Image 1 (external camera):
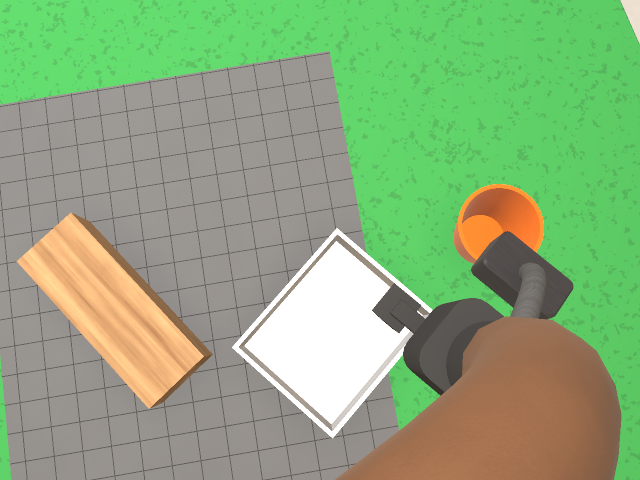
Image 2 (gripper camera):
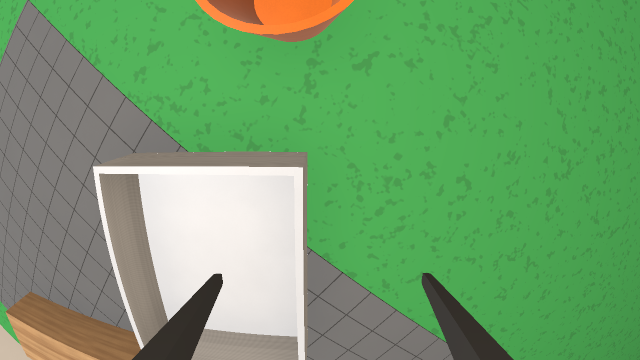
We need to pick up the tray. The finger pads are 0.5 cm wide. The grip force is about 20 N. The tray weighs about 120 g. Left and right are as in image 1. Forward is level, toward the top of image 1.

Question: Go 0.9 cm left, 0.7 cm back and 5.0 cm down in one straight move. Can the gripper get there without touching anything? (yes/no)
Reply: yes
